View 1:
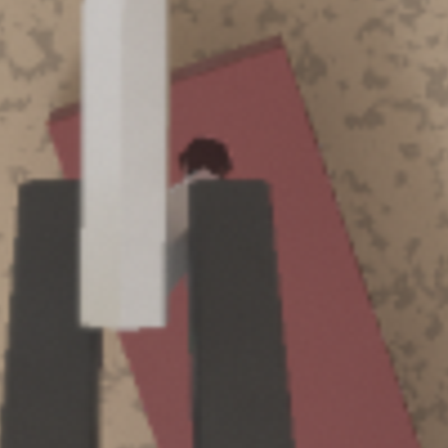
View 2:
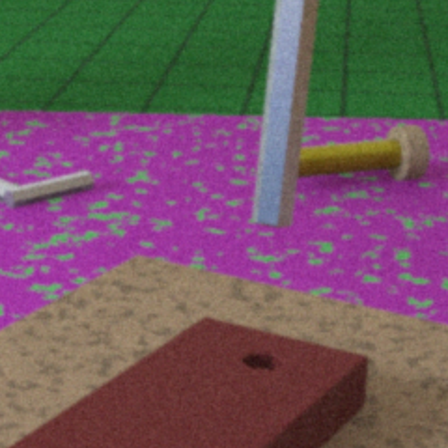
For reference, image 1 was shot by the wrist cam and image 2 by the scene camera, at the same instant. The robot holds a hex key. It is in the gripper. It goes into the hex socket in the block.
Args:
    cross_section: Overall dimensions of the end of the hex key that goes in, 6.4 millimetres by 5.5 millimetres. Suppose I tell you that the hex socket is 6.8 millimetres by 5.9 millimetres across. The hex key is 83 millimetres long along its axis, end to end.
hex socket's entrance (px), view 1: (205, 162)
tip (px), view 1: (203, 198)
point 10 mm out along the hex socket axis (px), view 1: (205, 180)
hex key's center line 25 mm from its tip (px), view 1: (186, 214)
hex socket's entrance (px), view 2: (263, 360)
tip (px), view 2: (271, 224)
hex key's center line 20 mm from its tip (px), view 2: (286, 92)
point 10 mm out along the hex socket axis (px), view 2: (265, 302)
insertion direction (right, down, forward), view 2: [-0.01, 0.91, 0.42]
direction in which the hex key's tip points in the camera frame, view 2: [-0.10, 0.96, 0.27]
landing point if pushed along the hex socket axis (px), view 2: (266, 358)
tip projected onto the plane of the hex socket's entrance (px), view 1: (203, 154)

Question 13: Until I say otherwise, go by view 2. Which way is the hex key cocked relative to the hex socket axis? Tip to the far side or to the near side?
near side

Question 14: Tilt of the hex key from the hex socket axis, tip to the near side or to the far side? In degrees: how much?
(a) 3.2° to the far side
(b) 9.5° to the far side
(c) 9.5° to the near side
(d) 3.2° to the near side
c

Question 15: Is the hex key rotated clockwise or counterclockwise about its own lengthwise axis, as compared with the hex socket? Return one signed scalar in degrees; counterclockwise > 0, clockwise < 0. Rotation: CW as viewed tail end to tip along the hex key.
-18.5

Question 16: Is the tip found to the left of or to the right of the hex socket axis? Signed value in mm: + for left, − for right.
-1

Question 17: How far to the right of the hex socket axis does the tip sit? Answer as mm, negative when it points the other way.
+1

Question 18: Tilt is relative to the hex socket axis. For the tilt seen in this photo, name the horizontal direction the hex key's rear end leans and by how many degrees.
Right, 4.4°

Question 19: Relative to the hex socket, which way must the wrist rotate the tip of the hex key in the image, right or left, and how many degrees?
Right, 4.4 degrees

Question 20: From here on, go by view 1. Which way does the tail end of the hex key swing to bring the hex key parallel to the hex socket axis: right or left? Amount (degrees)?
3.7° right

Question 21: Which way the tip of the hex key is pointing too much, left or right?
It points too much to the right.
